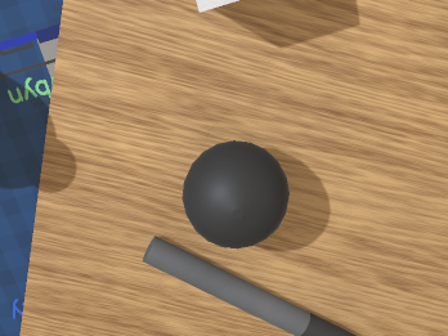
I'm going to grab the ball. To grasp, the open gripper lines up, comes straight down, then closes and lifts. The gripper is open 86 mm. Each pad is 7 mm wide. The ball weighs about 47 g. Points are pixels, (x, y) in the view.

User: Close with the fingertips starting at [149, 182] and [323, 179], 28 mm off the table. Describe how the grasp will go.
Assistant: It's held firmly, and lifts cleanly.
